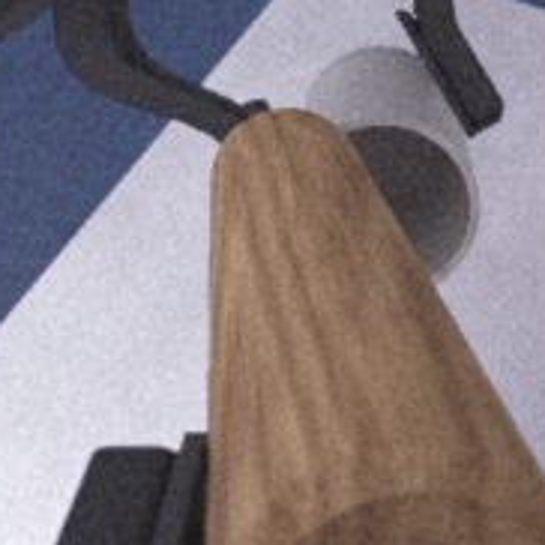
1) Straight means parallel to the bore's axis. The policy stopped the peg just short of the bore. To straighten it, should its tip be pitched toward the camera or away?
Its tip should be pitched toward the camera.

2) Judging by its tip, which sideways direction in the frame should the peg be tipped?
Right

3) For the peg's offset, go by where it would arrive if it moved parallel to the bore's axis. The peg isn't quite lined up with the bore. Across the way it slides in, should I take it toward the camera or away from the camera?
away

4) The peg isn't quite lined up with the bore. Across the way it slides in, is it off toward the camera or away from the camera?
toward

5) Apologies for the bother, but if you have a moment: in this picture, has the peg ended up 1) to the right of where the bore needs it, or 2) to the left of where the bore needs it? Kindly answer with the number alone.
2

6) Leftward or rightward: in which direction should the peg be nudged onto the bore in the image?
Rightward

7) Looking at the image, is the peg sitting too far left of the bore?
Yes
